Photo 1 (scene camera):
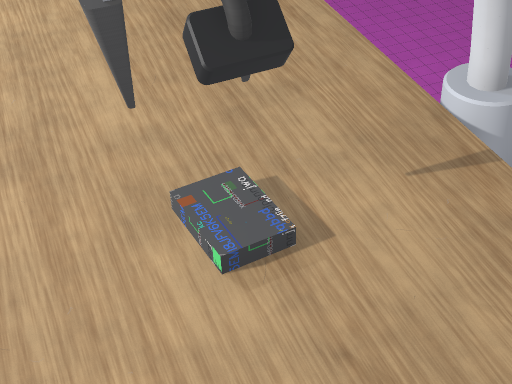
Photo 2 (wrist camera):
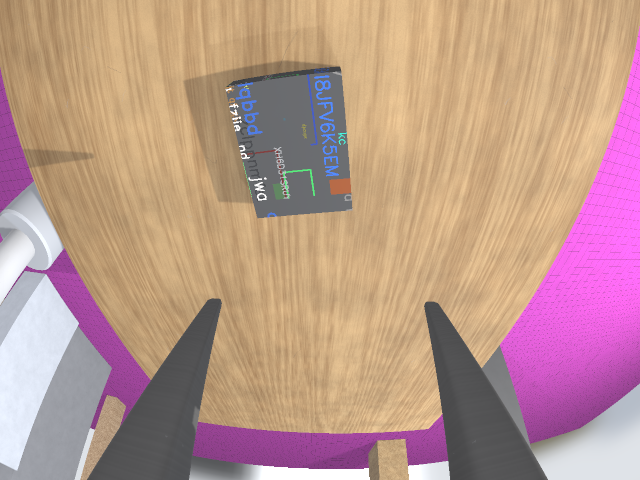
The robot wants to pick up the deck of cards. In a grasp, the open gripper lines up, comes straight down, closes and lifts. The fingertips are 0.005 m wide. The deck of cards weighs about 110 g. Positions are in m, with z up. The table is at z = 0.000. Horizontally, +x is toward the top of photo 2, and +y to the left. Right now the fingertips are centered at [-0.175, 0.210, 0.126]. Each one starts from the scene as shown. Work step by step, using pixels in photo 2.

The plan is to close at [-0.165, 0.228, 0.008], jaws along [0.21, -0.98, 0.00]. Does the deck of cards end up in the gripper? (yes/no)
Open fingertips: [240, 172] and [361, 148]
Their height above the table: 0.008 m
Way in: clear.
The fingers overlap it by 0.012 m from their tips.
Width at the pads: 0.070 m
Once gripped, the pads press on it about 5° from head-on.
Weight: about 110 g
Center of mass: [294, 146], 0.011 m horizontally from the middle of where it's gripped
The pads can hold that.
Answer: yes

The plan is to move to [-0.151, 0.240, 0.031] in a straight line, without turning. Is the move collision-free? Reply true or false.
Path of the gripper's tip: [323, 304] to [276, 153]
Height above the table: 0.126 m to 0.031 m
Nothing is in the way.
Answer: true

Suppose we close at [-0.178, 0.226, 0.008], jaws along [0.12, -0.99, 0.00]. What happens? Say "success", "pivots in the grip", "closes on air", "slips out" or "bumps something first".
Open fingertips: [244, 182] and [364, 169]
Their height above the table: 0.008 m
Way in: clear.
The fingers overlap it by 0.012 m from their tips.
Width at the pads: 0.069 m
Once gripped, the pads press on it head-on.
Weight: about 110 g
Center of mass: [294, 146], 0.024 m horizontally from the middle of where it's gripped
The pads can hold that.
Answer: success

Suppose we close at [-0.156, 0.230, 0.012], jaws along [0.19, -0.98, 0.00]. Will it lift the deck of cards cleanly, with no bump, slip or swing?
Open fingertips: [234, 161] and [360, 139]
Their height above the table: 0.012 m
Way in: clear.
The fingers overlap it by 0.008 m from their tips.
Width at the pads: 0.070 m
Once gripped, the pads press on it about 5° from head-on.
Weight: about 110 g
Center of mass: [294, 146], 0.002 m horizontally from the middle of where it's gripped
The pads can hold that.
Answer: Yes

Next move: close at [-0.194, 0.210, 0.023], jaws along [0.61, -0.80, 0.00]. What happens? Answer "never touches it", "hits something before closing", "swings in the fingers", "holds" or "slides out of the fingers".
Open fingertips: [277, 236] and [377, 173]
Their height above the table: 0.023 m
Way in: clear.
Between the pads: nothing. They close 0.003 m short of it.
Answer: never touches it

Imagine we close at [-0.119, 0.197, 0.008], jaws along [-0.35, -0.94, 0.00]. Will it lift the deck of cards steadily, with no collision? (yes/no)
Open fingertips: [280, 71] and [408, 120]
Their height above the table: 0.008 m
Way in: a finger hits the deck of cards at [275, 78].
Answer: no
